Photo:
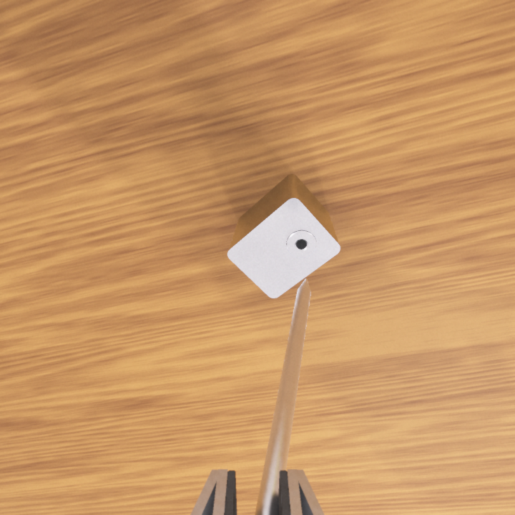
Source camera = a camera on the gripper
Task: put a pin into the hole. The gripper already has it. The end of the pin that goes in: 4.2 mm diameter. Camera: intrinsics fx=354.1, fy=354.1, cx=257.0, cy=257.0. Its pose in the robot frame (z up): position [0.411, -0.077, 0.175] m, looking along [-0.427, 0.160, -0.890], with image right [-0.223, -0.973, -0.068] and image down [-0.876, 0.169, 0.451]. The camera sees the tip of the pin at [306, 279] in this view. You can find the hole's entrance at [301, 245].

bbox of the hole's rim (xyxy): [295, 240, 307, 250]
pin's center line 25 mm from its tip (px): [296, 337]
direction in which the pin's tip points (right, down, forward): [0.21, -0.57, 0.80]
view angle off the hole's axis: 25°
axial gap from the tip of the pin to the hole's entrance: 35.0 mm
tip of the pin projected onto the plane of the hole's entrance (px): [301, 236]
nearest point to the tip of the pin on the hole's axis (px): [306, 290]
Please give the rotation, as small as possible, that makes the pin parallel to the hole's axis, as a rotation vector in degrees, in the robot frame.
[10, 6, 0]
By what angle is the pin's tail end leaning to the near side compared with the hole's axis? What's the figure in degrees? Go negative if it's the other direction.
-7
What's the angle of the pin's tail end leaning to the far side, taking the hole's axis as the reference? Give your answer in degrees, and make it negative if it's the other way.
7
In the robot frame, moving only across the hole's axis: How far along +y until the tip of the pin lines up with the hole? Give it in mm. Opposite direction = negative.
0.7
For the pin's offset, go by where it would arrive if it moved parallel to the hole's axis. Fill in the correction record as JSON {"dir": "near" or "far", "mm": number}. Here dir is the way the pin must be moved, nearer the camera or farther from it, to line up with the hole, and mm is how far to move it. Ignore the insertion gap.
{"dir": "far", "mm": 4.1}
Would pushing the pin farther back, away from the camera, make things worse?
No
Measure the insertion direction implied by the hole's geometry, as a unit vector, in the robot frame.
[0.00, 0.00, -1.00]
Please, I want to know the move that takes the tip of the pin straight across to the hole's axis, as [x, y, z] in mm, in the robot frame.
[-4.1, 0.7, 0.0]
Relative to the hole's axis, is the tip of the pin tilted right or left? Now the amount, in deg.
10° right
